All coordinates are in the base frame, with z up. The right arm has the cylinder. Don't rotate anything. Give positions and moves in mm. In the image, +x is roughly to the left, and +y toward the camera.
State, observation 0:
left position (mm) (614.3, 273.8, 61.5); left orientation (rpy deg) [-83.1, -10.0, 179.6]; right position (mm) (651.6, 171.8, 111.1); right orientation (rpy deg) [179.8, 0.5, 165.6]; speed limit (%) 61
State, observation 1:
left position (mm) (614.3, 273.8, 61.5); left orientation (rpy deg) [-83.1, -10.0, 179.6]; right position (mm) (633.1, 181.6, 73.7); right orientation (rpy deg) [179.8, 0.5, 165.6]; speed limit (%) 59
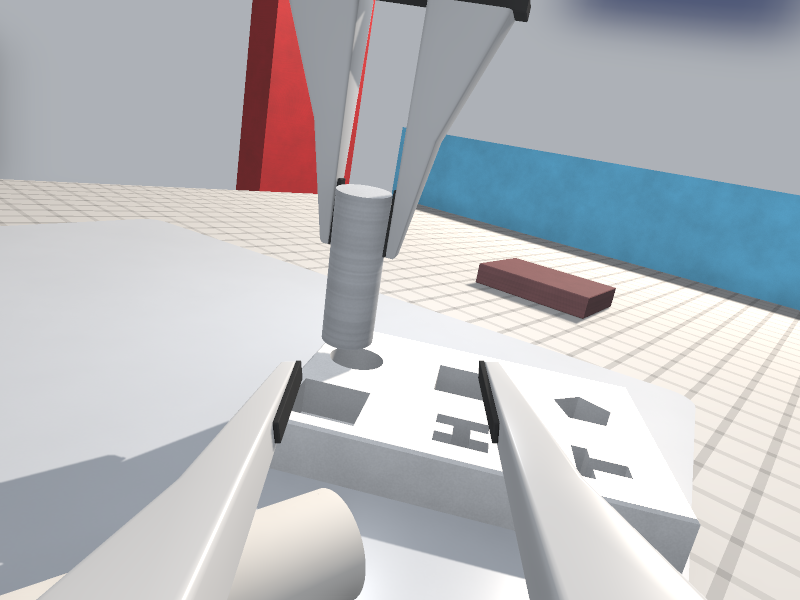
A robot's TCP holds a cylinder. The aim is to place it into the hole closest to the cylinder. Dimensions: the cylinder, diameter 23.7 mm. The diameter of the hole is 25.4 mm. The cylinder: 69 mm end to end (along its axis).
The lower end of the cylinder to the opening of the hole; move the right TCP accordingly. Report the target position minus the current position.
(-5.9, -1.1, -9.9)
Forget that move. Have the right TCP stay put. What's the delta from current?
(0.0, 0.0, 0.0)
